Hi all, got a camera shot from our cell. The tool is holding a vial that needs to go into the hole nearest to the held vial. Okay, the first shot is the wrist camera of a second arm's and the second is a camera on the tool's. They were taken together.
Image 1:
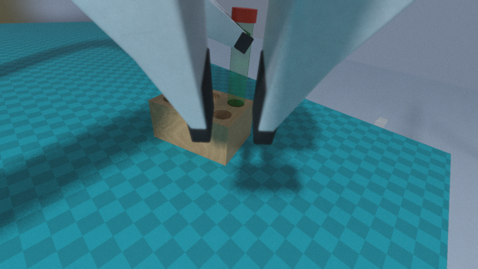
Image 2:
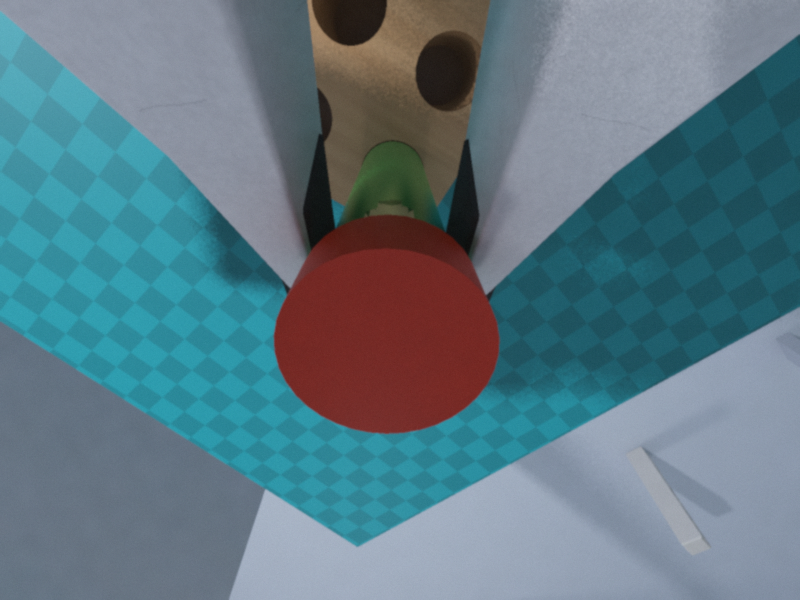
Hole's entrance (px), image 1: (235, 102)
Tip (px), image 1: (235, 102)
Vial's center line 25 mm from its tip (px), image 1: (237, 86)
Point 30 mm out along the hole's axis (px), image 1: (237, 83)
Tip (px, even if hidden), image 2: (392, 173)
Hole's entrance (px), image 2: (392, 173)
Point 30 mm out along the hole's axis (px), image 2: (391, 191)
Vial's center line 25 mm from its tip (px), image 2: (392, 188)
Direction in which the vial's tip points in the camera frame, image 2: [0.01, -0.47, 0.88]
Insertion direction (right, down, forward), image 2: [0.02, -0.46, 0.89]
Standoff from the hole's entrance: 0.000 m
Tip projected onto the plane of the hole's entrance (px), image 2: (392, 173)
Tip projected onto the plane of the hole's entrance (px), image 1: (235, 102)
